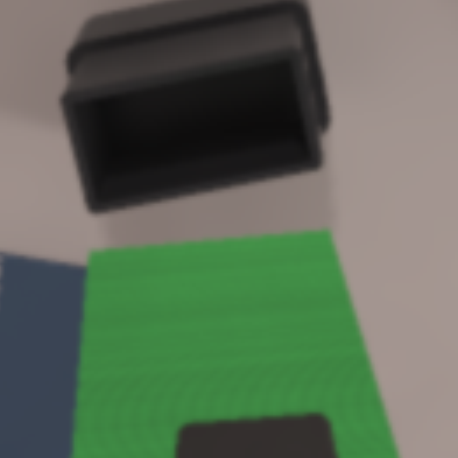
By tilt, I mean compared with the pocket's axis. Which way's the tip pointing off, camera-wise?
Toward the camera.
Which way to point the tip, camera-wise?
Away from the camera.
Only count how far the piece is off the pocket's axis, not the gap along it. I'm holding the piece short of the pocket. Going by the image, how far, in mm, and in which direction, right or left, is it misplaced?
4.4 mm, right
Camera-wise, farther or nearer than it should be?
Farther
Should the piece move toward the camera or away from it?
toward
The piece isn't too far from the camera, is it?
Yes, it is.
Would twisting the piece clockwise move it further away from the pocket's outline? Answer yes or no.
Yes
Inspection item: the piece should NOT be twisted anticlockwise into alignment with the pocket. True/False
False
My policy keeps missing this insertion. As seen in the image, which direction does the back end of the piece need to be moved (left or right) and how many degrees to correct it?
Left, 5 degrees
